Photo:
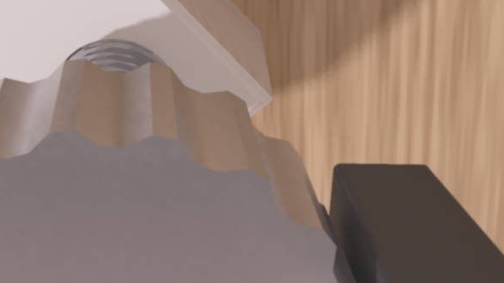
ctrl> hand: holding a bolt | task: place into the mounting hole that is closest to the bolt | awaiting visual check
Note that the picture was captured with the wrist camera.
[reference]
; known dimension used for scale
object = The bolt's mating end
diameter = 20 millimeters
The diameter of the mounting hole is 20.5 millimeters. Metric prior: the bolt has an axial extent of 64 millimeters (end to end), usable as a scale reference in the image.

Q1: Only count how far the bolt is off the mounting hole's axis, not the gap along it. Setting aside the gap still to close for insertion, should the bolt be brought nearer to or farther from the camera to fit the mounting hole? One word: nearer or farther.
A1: farther

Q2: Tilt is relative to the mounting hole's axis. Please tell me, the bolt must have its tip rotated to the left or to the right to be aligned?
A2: To the right.
